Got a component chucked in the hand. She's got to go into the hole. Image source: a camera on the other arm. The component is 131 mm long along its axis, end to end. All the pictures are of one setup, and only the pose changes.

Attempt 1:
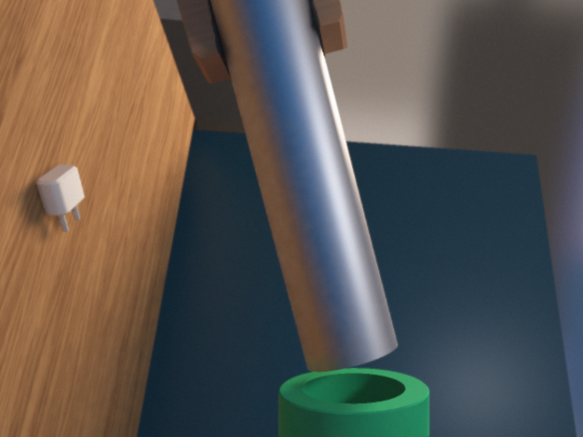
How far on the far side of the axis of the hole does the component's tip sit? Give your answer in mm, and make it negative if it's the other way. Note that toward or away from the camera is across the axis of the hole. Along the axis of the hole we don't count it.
5
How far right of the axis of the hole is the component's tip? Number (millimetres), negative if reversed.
0
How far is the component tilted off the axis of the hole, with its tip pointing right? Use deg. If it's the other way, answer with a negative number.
15
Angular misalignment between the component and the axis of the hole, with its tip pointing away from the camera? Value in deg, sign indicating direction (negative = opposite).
-1

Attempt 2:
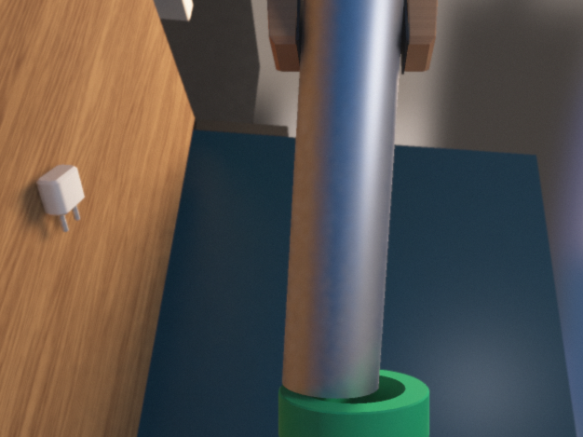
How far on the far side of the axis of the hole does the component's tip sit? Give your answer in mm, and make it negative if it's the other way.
0
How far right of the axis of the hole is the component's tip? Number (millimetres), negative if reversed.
-6
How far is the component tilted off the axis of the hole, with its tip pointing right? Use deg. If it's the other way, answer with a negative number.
-4
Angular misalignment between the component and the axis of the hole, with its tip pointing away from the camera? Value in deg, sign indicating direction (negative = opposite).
0

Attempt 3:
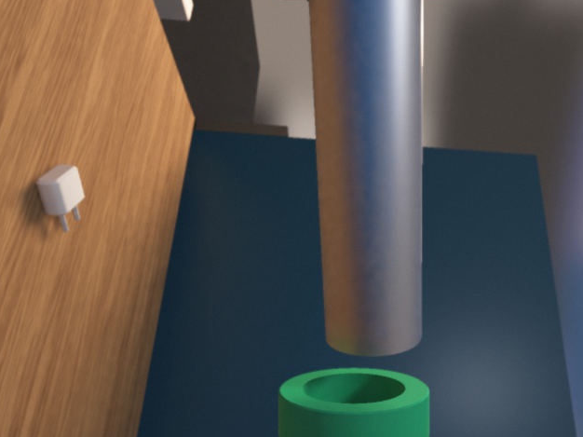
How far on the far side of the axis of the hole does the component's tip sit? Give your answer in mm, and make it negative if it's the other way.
2
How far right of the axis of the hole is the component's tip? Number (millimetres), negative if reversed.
5
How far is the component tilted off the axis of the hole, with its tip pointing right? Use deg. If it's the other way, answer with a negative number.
2
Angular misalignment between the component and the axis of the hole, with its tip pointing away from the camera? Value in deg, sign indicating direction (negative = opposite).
12

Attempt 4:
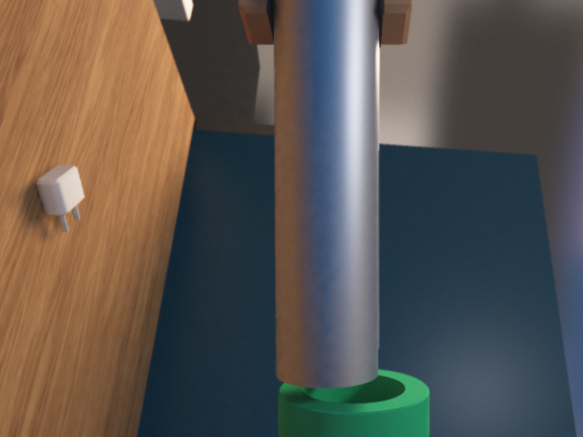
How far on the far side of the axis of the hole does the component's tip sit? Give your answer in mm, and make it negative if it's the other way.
-6
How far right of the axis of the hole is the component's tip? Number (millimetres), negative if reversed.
-7
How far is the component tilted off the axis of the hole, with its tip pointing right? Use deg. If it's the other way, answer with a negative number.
0
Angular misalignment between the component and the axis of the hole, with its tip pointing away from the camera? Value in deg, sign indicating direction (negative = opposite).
0

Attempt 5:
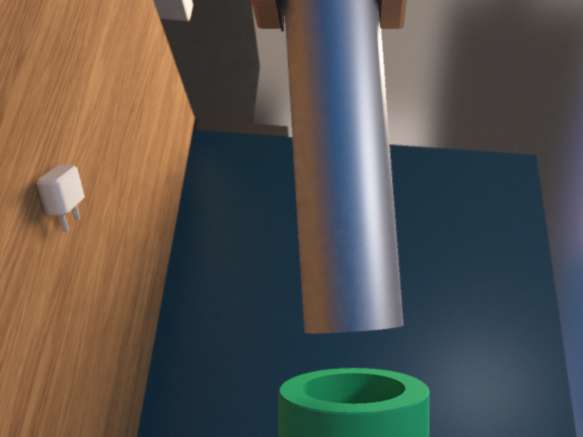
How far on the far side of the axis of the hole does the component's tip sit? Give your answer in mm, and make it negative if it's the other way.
-2
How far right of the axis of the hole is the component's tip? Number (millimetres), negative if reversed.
0
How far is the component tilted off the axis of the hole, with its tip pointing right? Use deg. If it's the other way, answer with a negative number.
4
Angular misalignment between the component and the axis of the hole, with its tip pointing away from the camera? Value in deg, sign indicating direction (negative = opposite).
-7

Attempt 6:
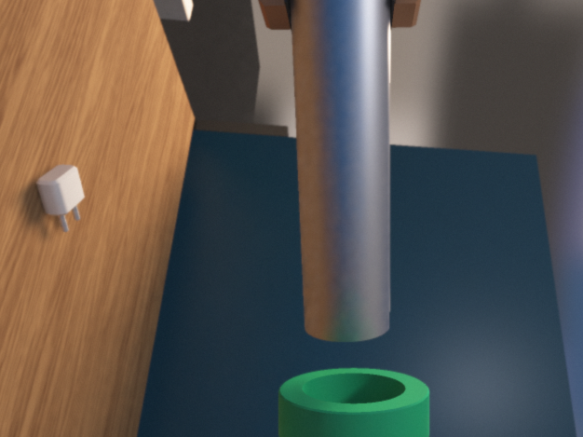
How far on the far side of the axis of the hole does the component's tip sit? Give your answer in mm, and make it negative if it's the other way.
18
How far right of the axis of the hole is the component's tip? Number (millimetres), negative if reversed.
-2
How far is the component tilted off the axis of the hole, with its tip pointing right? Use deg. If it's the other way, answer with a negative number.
1
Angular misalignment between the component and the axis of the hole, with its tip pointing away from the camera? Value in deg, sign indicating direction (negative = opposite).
11

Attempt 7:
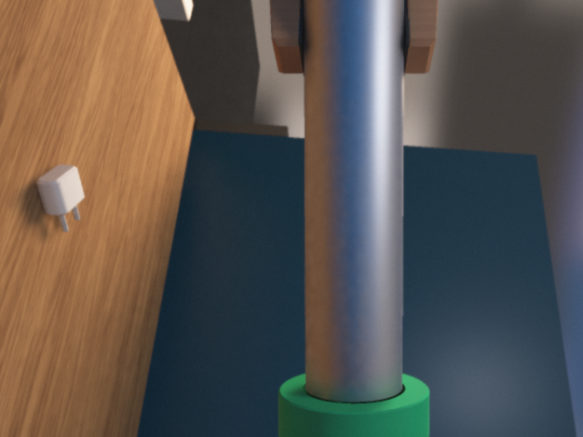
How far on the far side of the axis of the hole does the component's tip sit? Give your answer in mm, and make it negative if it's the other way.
0
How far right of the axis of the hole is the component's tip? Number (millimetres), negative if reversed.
0
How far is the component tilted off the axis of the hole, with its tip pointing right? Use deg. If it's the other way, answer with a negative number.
0
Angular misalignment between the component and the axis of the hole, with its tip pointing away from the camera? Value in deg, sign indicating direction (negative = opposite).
0

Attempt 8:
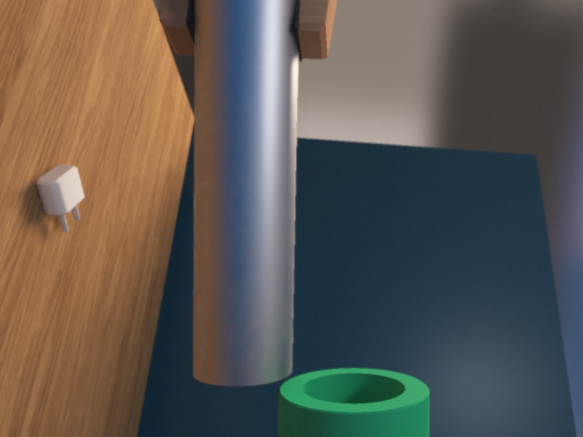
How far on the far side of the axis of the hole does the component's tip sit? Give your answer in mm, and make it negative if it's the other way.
4
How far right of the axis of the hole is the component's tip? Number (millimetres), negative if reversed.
-29
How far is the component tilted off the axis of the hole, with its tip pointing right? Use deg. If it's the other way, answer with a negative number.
-1
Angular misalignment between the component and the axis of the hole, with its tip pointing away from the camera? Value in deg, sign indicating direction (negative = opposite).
1
